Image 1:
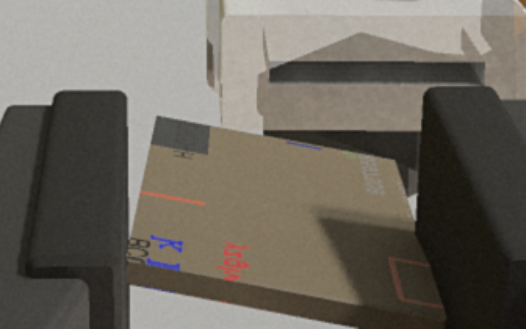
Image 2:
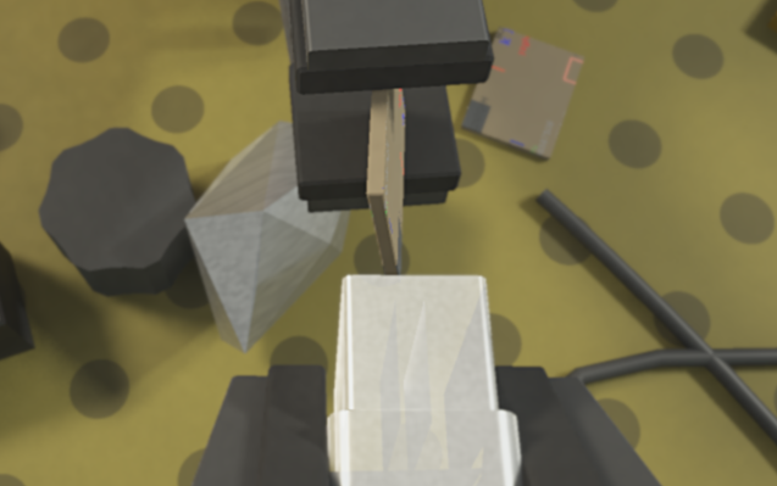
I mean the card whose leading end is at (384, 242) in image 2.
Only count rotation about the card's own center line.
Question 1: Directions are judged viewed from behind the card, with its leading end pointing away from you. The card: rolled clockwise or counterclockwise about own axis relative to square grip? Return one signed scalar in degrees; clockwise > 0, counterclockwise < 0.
+10.2
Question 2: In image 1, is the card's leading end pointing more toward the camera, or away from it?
away
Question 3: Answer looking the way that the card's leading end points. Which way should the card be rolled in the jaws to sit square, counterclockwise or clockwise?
counterclockwise
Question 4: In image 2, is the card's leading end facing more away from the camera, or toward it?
toward
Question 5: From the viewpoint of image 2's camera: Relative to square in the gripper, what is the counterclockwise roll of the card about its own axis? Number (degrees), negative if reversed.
+10.2
